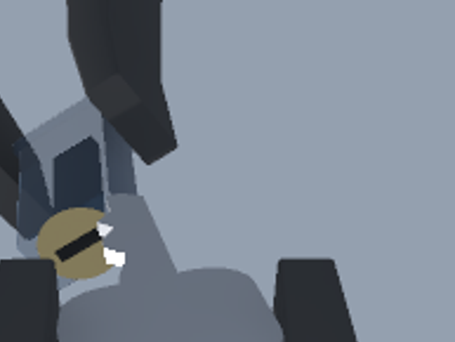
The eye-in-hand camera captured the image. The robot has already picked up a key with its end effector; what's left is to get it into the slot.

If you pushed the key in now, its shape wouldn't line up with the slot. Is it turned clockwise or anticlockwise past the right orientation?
It's turned clockwise past it.
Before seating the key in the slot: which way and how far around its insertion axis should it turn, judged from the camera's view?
counterclockwise 26°
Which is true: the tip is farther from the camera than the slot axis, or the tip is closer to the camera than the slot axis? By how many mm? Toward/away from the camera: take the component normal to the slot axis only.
closer, 10.4 mm
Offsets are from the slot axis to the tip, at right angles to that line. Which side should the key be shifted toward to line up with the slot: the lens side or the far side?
the far side
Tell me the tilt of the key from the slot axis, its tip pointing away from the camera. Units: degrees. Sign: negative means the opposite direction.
10
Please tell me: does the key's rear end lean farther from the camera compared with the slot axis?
no
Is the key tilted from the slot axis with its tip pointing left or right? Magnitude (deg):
left, 6°
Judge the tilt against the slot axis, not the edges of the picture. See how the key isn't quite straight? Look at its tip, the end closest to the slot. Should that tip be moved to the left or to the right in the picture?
Right
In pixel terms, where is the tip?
[114, 200]
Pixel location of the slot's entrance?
[80, 244]
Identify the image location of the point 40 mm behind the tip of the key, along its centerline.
[158, 315]
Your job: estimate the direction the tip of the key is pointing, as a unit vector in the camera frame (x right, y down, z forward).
[-0.17, -0.54, 0.83]
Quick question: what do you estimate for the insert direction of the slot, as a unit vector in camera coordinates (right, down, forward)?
[-0.09, -0.68, 0.73]
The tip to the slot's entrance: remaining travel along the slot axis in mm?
3.7 mm
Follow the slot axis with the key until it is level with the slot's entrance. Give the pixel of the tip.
[113, 189]
